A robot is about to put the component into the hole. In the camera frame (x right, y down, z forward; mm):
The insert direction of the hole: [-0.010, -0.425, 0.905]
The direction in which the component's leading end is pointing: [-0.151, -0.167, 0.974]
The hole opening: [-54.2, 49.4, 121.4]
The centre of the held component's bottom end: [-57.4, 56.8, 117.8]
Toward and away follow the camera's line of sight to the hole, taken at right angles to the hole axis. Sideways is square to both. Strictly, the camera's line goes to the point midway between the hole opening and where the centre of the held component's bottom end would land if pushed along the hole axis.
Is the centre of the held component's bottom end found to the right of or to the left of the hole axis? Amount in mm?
left, 0.4 mm
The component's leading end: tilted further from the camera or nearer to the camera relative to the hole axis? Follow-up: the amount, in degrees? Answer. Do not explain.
further, 17°
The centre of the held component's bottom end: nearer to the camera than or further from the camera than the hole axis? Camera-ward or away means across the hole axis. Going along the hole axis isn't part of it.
further
